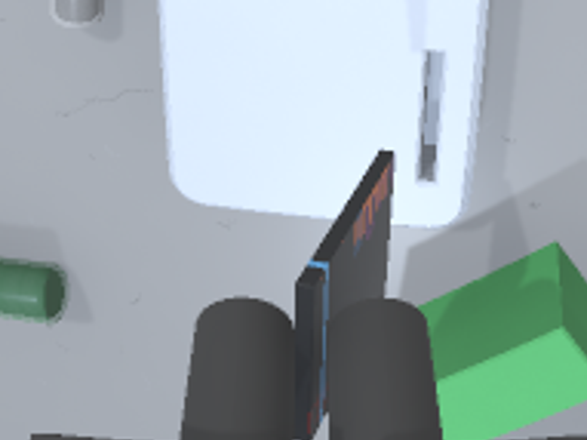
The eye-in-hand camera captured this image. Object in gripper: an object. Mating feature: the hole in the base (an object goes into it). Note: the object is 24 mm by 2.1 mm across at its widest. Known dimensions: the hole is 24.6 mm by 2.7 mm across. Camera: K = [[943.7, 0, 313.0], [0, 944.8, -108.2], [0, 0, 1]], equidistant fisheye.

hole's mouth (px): (430, 120)
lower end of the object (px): (383, 225)
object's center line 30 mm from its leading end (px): (308, 359)
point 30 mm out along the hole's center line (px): (416, 227)
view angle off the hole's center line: 30°
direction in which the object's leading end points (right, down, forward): [0.34, -0.20, 0.92]
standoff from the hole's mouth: 29.8 mm
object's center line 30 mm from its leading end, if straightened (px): (353, 377)
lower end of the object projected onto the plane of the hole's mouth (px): (402, 120)
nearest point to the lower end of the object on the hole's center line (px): (417, 226)
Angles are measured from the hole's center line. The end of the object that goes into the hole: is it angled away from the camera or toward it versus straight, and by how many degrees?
Away from the camera, 2°
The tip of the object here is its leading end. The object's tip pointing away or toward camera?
away
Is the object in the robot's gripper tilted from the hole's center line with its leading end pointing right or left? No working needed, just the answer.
right
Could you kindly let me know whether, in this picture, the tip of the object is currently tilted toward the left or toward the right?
The tip is tilted toward the right.
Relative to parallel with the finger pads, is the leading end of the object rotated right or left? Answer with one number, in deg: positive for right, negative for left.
20
